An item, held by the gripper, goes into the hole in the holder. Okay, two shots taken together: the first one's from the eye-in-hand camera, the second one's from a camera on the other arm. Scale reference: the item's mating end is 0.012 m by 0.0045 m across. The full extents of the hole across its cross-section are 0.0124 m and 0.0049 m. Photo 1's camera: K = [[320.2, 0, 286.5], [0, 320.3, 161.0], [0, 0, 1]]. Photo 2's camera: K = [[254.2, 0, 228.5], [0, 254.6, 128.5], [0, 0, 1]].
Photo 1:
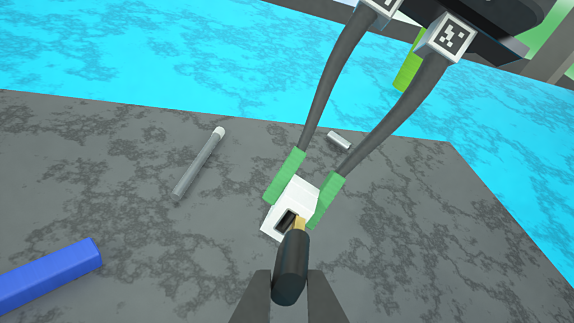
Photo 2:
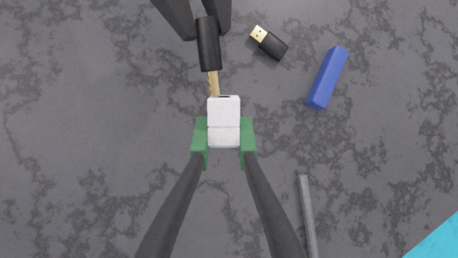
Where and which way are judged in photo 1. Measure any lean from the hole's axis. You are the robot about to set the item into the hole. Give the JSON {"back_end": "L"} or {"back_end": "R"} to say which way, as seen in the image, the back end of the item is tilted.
{"back_end": "R"}

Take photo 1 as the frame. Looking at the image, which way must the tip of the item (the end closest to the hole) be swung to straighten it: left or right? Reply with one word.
right

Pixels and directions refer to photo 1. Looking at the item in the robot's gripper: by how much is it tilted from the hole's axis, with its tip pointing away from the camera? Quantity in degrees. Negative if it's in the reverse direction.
-1

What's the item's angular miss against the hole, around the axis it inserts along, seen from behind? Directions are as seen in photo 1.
9 degrees counterclockwise

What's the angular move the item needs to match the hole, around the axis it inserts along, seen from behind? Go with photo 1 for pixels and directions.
9 degrees clockwise

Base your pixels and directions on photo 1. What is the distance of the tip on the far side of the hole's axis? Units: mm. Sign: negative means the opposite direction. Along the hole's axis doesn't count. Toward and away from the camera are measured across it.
0

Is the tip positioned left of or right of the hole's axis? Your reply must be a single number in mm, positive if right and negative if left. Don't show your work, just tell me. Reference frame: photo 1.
5

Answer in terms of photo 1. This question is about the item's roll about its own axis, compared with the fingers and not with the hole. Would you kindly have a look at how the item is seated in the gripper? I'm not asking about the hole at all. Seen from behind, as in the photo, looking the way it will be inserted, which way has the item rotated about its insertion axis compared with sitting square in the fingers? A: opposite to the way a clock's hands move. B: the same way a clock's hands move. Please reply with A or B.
B

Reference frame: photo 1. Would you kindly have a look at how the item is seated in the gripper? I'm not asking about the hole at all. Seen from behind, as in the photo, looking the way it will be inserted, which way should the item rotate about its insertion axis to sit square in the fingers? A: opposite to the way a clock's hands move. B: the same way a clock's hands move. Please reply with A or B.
A

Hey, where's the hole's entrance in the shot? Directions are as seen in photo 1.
(285, 222)

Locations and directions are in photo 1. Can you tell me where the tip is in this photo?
(295, 226)

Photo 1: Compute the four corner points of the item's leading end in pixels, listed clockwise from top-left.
(296, 214), (306, 218), (295, 238), (286, 234)

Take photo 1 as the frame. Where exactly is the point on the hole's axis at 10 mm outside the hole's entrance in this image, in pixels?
(280, 234)

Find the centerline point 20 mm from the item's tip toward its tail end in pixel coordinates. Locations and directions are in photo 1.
(291, 258)

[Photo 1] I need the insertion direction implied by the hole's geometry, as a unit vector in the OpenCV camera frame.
[0.20, -0.36, 0.91]

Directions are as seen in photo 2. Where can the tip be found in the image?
(214, 95)

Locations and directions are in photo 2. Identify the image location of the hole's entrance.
(224, 96)

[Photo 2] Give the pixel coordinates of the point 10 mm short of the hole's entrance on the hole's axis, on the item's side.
(223, 76)

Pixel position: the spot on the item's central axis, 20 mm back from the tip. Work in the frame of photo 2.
(209, 54)

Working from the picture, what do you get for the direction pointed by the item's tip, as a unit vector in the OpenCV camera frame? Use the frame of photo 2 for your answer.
[0.11, 0.97, 0.20]

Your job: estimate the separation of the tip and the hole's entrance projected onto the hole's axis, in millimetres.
1

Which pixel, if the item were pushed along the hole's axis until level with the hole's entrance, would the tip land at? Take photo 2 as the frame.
(214, 96)

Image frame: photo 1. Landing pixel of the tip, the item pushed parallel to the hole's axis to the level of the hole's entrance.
(296, 226)
